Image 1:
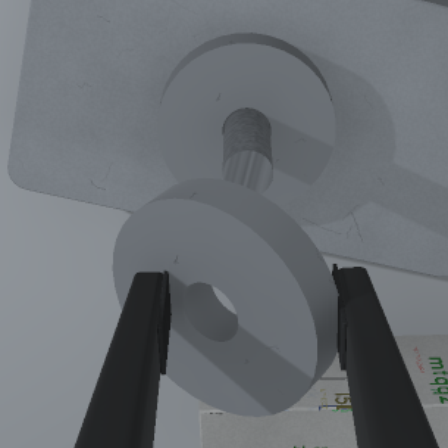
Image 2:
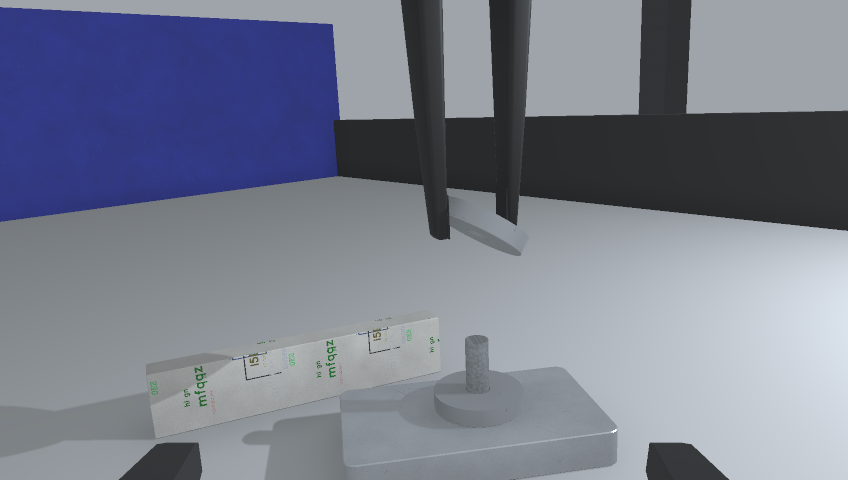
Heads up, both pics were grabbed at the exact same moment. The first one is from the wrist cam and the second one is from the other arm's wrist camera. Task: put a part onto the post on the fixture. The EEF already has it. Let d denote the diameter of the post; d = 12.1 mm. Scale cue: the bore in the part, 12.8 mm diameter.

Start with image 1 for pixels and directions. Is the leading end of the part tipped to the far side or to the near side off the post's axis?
near side
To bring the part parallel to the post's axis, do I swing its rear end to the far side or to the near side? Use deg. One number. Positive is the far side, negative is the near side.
-5
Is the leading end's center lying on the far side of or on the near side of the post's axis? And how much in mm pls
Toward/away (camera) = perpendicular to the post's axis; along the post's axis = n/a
near side, 0.4 mm
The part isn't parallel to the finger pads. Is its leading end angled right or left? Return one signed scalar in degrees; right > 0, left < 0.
34
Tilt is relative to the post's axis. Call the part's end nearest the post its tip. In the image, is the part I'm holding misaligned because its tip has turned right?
Yes
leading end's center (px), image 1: (237, 288)
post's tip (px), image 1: (247, 174)
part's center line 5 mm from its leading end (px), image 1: (223, 301)
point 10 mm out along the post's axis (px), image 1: (248, 192)
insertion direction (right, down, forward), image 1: [-0.03, -0.50, 0.87]
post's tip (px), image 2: (476, 339)
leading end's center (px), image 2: (478, 235)
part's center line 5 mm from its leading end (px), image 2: (482, 226)
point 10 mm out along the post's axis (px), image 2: (475, 321)
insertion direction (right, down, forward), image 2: [0.05, 0.97, 0.22]
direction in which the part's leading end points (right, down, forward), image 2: [-0.45, 0.89, -0.09]
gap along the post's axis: 54.7 mm
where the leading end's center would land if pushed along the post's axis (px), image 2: (481, 338)
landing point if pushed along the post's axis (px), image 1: (237, 172)
